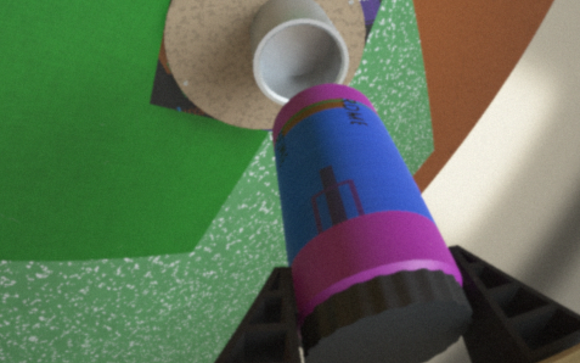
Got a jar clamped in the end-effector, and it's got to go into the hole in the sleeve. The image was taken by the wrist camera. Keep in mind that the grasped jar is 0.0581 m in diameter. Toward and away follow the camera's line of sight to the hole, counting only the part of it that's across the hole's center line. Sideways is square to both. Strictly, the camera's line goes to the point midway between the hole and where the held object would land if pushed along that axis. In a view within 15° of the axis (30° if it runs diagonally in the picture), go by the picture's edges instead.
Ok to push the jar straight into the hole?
Yes. It's lined up and straight, so push it straight in.
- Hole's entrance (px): [301, 65]
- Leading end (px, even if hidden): [324, 129]
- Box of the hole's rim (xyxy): [260, 26, 342, 101]
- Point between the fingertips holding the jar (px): [368, 272]
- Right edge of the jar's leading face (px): [371, 112]
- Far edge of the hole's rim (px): [313, 99]
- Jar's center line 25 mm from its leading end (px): [333, 157]
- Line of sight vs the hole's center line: 26.0°
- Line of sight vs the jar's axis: 35.4°
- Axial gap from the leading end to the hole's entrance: 0.0860 m
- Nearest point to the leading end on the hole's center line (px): [324, 130]
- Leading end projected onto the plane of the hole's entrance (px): [301, 64]
